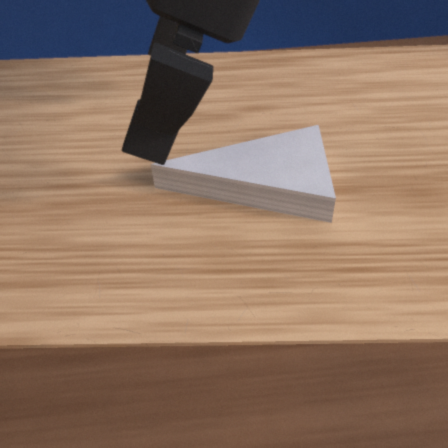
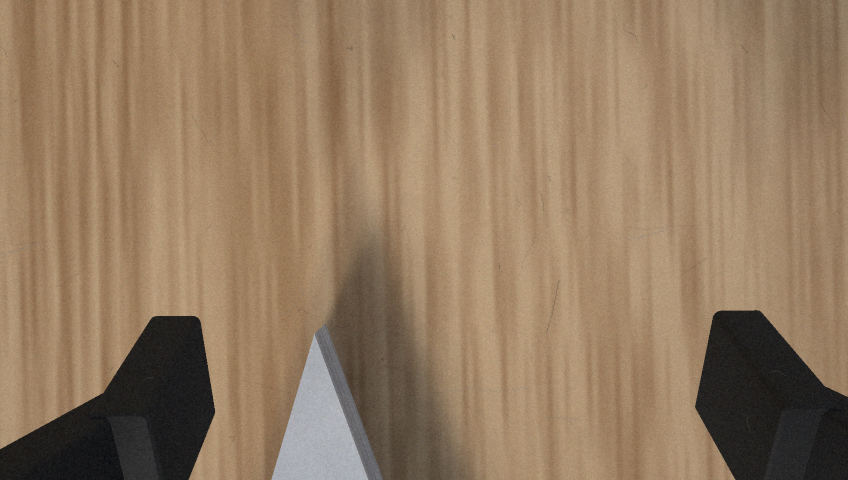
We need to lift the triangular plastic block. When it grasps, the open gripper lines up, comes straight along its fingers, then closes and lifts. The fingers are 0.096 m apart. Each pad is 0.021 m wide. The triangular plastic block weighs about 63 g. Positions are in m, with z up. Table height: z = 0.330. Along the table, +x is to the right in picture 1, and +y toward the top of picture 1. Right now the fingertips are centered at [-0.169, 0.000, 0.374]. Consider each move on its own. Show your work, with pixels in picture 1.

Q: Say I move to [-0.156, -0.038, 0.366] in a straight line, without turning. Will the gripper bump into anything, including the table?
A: Path of the gripper's tip: [155, 100] to [173, 147]
Height above the table: 0.044 m to 0.036 m
Nothing is in the way.
Answer: No

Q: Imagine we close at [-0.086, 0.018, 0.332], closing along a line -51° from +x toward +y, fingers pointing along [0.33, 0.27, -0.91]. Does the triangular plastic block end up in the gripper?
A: Open fingertips: [241, 107] and [339, 169]
Their height above the table: 0.002 m
Way in: a finger hits the triangular plastic block at [321, 162].
Answer: No.

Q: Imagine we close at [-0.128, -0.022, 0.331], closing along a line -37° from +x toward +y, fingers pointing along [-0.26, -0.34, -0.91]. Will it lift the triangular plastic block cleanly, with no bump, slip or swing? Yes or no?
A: Open fingertips: [168, 148] and [289, 205]
Their height above the table: 0.001 m
Way in: a finger hits the triangular plastic block at [321, 169].
Answer: No
